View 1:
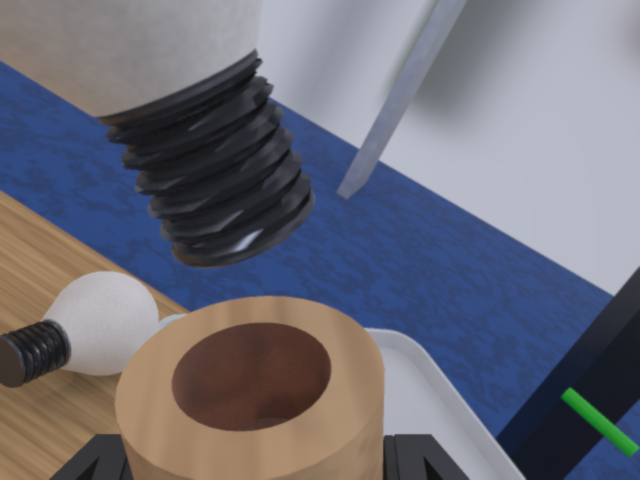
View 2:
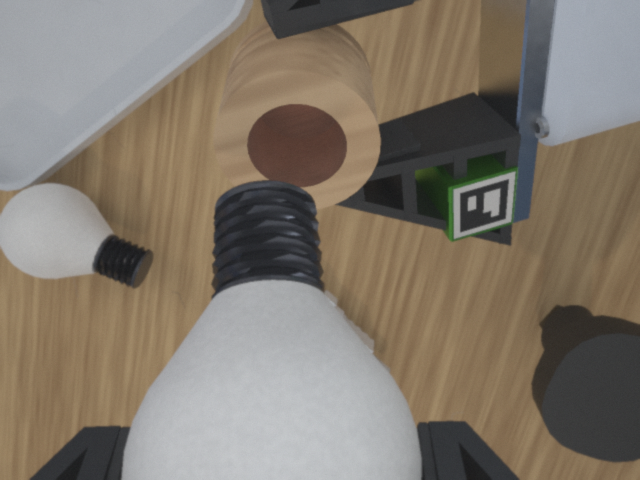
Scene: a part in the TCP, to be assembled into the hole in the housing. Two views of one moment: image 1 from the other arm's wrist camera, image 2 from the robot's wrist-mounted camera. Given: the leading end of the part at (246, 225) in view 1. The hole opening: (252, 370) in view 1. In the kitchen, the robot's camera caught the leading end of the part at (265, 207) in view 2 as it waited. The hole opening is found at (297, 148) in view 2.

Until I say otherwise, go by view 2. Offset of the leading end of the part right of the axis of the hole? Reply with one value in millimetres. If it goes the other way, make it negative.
-5

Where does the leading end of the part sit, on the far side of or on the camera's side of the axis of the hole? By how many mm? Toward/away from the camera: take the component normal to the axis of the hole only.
Far side, 1 mm

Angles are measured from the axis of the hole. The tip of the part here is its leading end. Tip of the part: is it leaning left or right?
Left.

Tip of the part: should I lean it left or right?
Right.

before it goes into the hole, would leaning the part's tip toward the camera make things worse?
yes
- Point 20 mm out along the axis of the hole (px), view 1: (233, 213)
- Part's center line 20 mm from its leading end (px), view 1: (159, 45)
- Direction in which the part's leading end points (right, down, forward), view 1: [0.34, 0.82, 0.47]
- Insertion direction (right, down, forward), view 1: [0.04, 0.88, 0.47]
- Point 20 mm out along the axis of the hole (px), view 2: (294, 221)
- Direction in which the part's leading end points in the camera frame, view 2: [-0.08, -0.87, 0.49]
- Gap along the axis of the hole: 16 mm
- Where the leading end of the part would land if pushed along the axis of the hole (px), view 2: (271, 150)
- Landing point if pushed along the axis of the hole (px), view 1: (259, 343)
